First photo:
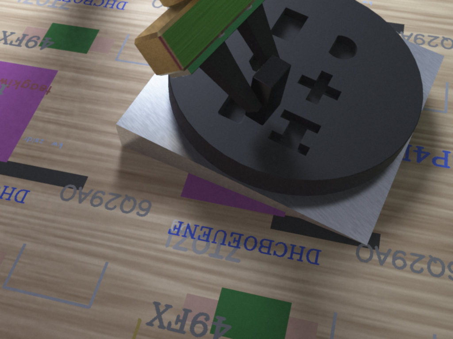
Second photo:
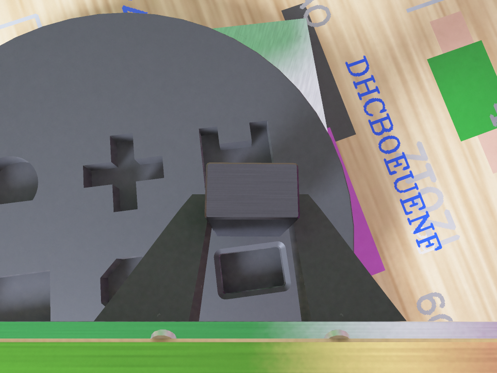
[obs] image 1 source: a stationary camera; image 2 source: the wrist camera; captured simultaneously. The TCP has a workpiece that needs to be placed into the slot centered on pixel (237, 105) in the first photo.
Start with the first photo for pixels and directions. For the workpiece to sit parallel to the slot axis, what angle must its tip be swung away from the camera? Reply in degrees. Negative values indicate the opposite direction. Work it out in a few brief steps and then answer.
If it were straight, the workpiece would be seen about 38° from end-on
It's seen about 37° from end-on
Its back end leans 38 - 37 = 1° closer to the camera, so its tip points farther from the camera
=> -1
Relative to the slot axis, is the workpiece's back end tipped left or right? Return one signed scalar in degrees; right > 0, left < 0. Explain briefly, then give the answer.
Tip at [262, 109]
30 mm back along its center line: [268, 85]
If it were straight, that would be at [268, 85]
The difference has a component of 0.2 px right
At about 1.36 px/mm, that's 0.2 / 1.36 = 0.1 mm
Its back end leans asin(0.1 / 30) = 0° that way
=> 0
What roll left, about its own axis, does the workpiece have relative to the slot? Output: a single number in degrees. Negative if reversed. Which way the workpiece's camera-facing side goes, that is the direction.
8
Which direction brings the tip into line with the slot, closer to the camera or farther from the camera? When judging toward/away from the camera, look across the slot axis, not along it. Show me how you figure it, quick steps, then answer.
Tip at [262, 109], slot at [237, 105]
Gap along the axis ≈ 11.0 mm
Pushed straight in, it lands at [260, 117]
Its miss has a component of 7.4 px closer to the camera
Scale that way ≈ 0.99 px/mm
Offset = 7.4 / 0.99 = 7.5 mm
=> Farther
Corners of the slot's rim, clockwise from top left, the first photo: [235, 89], [254, 98], [239, 122], [219, 113]
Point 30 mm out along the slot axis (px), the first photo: [241, 81]
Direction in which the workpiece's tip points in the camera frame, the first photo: [-0.09, 0.49, 0.86]
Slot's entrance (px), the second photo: [252, 269]
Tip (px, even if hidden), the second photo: [248, 216]
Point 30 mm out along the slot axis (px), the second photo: [253, 270]
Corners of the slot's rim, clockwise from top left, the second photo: [218, 253], [280, 245], [286, 286], [222, 295]
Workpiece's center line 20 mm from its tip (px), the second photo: [249, 207]
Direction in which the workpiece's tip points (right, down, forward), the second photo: [-0.03, 0.23, 0.97]
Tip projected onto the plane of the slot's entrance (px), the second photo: [248, 219]
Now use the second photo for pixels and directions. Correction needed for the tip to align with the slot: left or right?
Right
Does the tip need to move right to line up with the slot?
Yes
